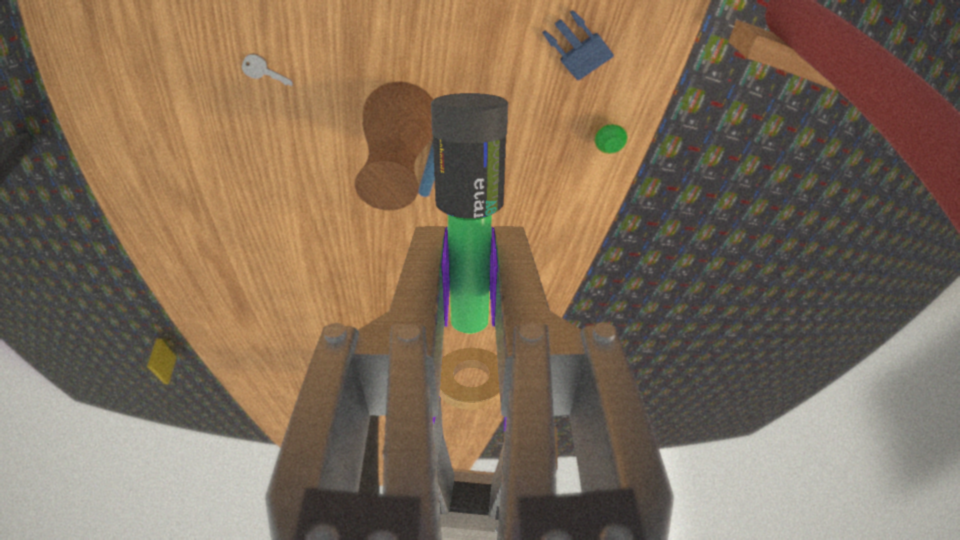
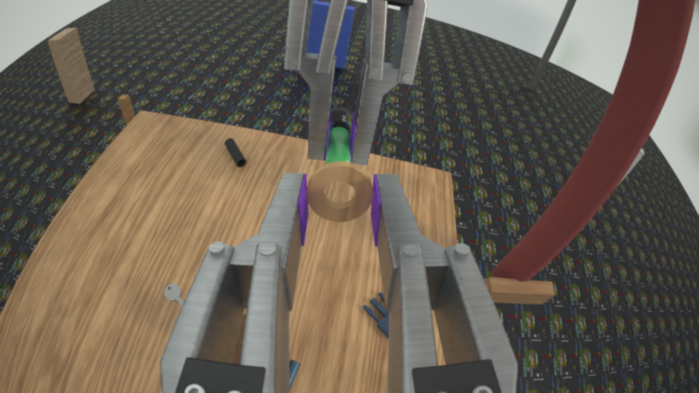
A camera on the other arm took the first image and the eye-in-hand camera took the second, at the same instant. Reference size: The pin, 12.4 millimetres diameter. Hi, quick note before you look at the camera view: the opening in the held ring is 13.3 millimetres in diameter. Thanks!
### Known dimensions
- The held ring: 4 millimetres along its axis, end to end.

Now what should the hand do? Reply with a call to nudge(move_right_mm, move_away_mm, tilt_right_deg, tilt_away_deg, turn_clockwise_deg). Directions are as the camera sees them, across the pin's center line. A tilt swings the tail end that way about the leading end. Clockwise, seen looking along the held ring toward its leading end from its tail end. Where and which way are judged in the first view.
nudge(-0.7, 1.7, 0, 0, 0)
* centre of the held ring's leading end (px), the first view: [471, 373]
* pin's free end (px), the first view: [469, 325]
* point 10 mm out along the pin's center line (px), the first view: [469, 346]
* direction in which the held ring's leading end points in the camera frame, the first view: [0.00, -0.83, -0.56]
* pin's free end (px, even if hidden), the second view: [338, 169]
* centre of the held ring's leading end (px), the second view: [339, 190]
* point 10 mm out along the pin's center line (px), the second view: [338, 179]
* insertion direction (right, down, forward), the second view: [0.00, -0.53, 0.85]
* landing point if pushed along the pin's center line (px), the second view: [340, 166]
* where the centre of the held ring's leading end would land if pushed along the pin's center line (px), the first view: [471, 328]
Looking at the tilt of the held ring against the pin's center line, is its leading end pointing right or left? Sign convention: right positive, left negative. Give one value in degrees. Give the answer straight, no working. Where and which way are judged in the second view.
0
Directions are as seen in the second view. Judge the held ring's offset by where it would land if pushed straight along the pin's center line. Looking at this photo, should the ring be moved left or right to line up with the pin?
It should be moved left.
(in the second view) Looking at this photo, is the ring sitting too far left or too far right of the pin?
It's sitting too far right.
